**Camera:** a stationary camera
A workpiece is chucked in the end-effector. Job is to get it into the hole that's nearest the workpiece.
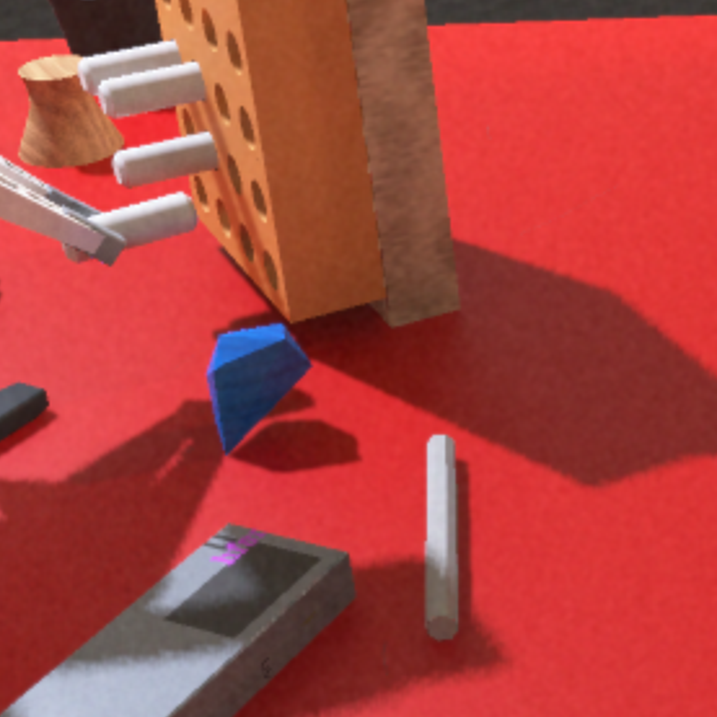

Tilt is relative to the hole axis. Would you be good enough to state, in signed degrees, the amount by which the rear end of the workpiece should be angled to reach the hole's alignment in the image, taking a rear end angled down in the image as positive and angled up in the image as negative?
-2.3°
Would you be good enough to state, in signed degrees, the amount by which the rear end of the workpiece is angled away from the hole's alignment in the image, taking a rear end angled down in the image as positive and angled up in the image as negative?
+2.3°
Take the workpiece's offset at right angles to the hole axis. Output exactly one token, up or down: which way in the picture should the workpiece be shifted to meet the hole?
down
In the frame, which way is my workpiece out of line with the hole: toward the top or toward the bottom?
top
